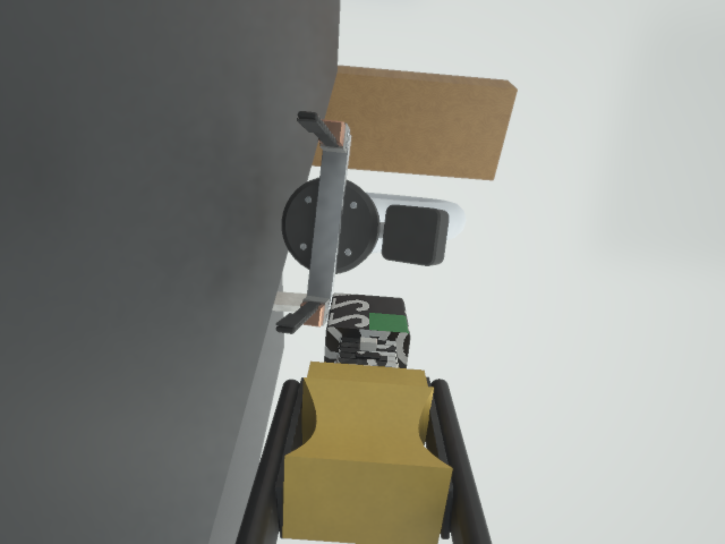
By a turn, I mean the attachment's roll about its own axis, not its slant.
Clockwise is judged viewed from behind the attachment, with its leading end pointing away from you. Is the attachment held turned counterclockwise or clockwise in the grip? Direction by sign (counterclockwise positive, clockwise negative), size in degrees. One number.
-5
